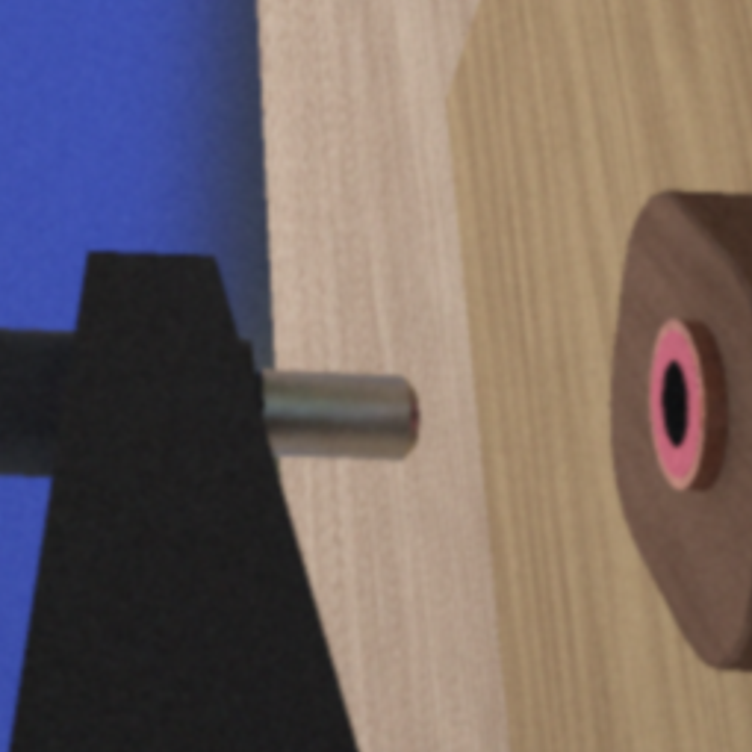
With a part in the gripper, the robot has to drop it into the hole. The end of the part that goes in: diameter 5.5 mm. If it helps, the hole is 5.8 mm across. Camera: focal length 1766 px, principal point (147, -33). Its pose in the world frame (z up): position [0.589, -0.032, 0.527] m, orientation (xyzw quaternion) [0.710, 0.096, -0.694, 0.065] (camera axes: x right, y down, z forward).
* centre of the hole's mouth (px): (675, 403)
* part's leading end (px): (413, 418)
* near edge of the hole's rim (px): (689, 403)
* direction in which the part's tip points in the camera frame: [1.00, 0.05, 0.05]
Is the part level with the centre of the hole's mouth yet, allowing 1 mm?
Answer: no
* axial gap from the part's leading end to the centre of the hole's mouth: 18.1 mm
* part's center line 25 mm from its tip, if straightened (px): (32, 405)
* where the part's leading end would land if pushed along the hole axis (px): (686, 427)
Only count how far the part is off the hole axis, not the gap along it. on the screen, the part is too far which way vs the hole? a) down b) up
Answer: a
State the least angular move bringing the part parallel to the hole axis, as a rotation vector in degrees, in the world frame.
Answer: [1, -1, 0]
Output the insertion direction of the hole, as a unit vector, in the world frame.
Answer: [0.00, 0.00, -1.00]
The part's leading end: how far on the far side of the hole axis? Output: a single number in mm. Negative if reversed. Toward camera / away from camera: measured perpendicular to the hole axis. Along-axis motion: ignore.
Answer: -2.1
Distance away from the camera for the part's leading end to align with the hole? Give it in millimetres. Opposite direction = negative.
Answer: 2.1
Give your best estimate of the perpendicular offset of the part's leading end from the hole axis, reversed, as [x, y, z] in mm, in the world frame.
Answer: [-2.5, 0.4, 0.0]
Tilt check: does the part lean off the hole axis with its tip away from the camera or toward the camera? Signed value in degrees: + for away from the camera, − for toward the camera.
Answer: 2
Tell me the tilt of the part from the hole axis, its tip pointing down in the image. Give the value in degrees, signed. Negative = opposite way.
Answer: 0
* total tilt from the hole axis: 2°
